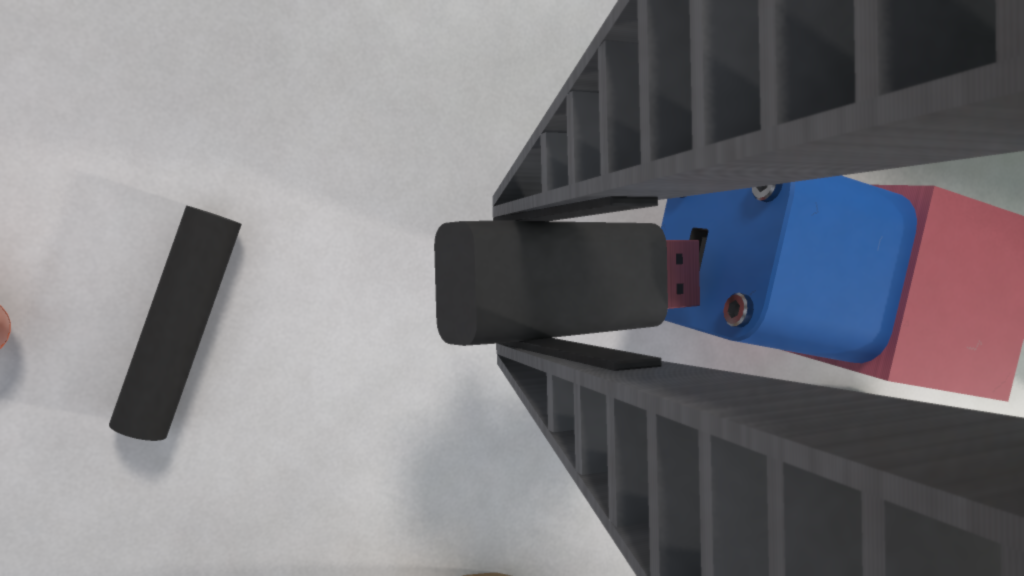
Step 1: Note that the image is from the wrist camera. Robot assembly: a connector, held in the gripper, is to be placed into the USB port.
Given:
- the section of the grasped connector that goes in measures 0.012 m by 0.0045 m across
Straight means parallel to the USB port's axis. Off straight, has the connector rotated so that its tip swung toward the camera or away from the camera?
Away from the camera
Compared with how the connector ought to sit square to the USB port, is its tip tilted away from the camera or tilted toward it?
Away from the camera
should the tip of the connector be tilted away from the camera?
no
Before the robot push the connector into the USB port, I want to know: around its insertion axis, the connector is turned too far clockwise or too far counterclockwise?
Too far counterclockwise
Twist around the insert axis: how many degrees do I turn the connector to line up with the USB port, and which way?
8°, clockwise
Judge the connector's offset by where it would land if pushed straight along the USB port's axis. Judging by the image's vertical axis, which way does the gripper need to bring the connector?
Up
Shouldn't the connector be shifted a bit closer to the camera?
No
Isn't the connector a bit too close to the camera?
Yes
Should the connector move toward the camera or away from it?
away
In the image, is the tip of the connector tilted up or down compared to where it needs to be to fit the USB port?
up
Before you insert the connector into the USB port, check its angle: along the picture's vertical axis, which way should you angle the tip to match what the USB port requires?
Down
